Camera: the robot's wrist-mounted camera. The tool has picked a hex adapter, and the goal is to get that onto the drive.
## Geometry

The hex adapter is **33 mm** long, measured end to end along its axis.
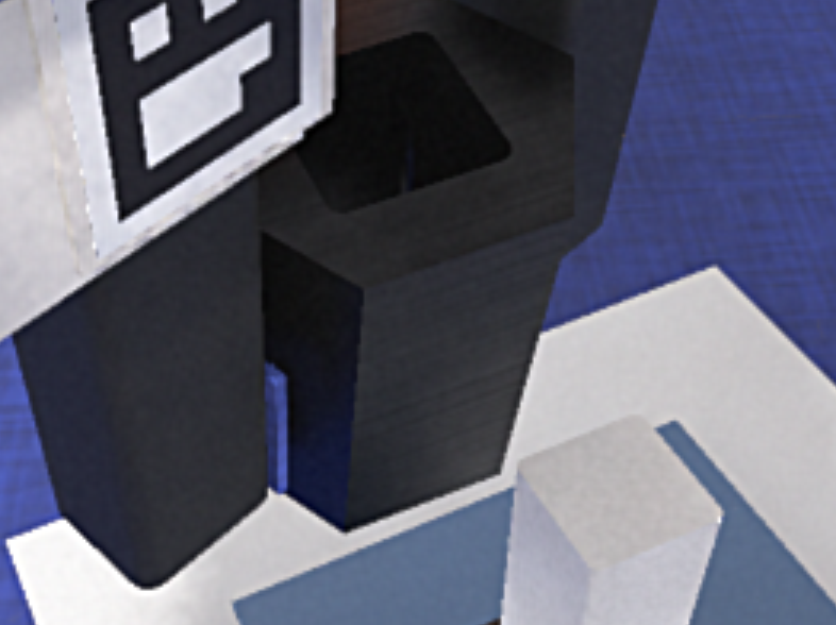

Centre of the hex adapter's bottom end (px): (359, 390)
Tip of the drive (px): (617, 488)
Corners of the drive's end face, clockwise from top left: (513, 462), (639, 411), (727, 516), (593, 573)
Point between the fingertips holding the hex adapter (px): (351, 357)
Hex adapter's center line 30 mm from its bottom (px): (380, 151)
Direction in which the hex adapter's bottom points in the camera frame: [0.03, 0.54, 0.84]
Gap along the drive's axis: 0.005 m
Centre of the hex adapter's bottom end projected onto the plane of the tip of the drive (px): (361, 422)
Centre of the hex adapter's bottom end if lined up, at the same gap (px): (624, 455)
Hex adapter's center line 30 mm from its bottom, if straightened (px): (347, 111)
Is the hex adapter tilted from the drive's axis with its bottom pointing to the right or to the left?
Left
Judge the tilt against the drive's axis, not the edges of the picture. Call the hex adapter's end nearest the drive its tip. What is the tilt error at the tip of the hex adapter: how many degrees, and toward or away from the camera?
7.3° away from the camera
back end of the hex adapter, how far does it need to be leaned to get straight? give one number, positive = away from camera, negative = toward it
+7.3°
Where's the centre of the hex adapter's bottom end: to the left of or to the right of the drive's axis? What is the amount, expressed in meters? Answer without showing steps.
Left, 0.022 m
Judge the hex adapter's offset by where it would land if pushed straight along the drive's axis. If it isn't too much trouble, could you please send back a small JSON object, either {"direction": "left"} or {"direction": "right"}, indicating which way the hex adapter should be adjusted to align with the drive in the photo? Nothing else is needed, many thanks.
{"direction": "right"}
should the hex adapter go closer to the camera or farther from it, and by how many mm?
closer to the camera, 5 mm
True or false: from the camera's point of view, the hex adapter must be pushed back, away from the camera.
False
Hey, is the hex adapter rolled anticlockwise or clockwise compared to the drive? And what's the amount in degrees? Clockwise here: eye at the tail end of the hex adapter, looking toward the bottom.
Clockwise, 1.0°
